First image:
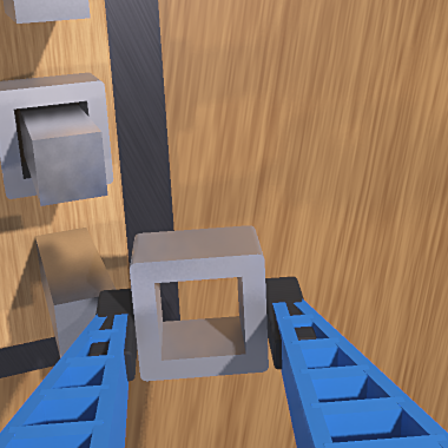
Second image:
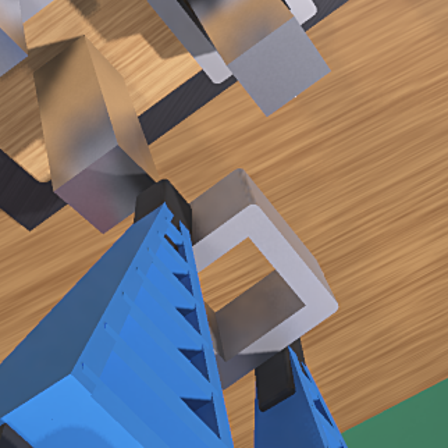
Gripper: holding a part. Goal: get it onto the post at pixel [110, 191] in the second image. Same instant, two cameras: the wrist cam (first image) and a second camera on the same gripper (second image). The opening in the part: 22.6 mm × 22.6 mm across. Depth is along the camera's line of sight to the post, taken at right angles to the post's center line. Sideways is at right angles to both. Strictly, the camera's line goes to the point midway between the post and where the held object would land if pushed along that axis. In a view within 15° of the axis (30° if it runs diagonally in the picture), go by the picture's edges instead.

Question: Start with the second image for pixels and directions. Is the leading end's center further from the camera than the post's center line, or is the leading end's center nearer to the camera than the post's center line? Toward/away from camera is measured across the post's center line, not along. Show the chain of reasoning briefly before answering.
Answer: The second image: leading end at (224, 256), post at (110, 191)
The first image: leading end at (198, 284), post at (89, 327)
Let g be the gap along the axis, d the offset away from the second image's camera, and s the offset to the right in the second image
s ≈ 20.4 mm
In the second image it looks 23.0 mm out along the axis: 0.63 g + 0.78 d - 0.07 s = 23.0
In the first image it looks 33.0 mm across the axis (right is positive): 0.85 d + 0.52 s = 33.0
Solving: g = 6.2 mm, d = 26.3 mm
So: further

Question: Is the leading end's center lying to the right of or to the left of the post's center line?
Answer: right

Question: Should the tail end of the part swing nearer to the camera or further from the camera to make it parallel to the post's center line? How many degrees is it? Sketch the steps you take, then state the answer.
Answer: If it were straight, the part would be seen about 46° from end-on
It's seen about 30° from end-on
Its tail end leans 46 - 30 = 16° nearer to the camera, so its leading end points further from the camera
So: 16° further

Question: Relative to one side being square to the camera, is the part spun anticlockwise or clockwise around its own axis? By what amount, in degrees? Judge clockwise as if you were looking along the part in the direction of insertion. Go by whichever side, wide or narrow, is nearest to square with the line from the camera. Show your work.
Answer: Across its leading end, its midline runs from (169, 296) to (281, 215)
Square to the camera, that would run from (157, 274) to (291, 237)
So it's rolled about 23° anticlockwise
So: 23° anticlockwise

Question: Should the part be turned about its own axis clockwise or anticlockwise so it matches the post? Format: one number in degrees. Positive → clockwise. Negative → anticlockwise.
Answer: 0

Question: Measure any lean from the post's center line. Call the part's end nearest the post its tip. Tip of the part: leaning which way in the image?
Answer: Right

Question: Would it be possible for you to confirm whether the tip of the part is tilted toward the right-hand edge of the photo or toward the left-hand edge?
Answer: It is tilted toward the right-hand edge.

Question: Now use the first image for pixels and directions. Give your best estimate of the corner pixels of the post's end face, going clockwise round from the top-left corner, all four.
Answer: (53, 305), (117, 292), (123, 347), (61, 361)

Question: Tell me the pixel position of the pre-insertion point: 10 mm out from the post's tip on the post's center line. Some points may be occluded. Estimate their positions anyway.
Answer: (95, 344)

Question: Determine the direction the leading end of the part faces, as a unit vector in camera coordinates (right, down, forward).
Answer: [-0.04, -0.28, 0.96]

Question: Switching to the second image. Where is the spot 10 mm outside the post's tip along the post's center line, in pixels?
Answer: (117, 218)

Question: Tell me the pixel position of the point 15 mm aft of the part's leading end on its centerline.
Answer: (233, 288)

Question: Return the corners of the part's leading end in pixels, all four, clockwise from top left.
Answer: (125, 249), (240, 165), (319, 263), (210, 340)

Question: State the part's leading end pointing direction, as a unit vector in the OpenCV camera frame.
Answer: [-0.13, -0.32, 0.94]

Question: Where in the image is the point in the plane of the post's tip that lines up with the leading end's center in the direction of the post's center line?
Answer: (217, 238)

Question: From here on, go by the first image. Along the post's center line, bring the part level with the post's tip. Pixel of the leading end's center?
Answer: (191, 274)

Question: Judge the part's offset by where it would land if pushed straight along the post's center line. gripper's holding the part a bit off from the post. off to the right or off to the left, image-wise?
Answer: to the right

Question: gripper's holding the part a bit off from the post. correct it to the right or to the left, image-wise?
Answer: to the left
